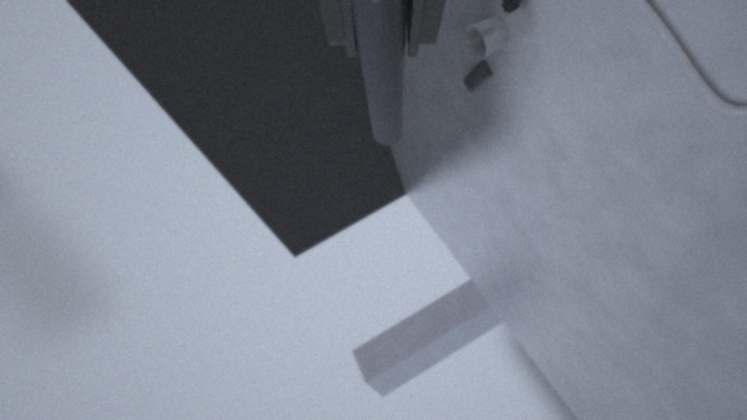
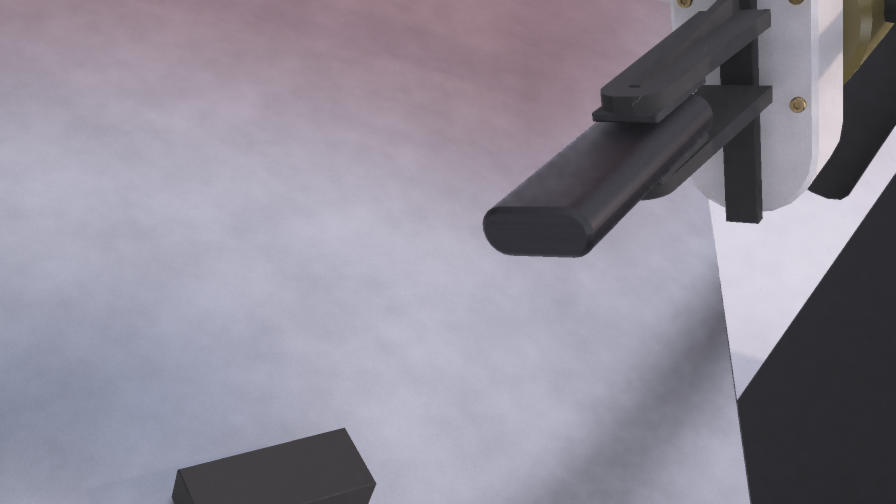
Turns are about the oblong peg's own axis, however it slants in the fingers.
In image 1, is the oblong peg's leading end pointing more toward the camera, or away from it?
Away
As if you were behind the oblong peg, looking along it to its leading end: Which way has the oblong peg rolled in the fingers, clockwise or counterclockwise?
Clockwise
